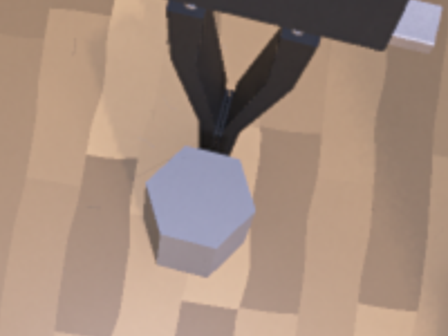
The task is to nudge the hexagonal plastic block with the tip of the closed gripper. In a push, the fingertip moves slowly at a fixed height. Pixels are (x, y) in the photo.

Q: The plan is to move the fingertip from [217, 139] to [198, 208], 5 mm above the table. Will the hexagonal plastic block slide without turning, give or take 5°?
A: Yes.

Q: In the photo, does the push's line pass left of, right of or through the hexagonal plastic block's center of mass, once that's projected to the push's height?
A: Through it

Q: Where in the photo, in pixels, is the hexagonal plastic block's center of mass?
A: [196, 214]
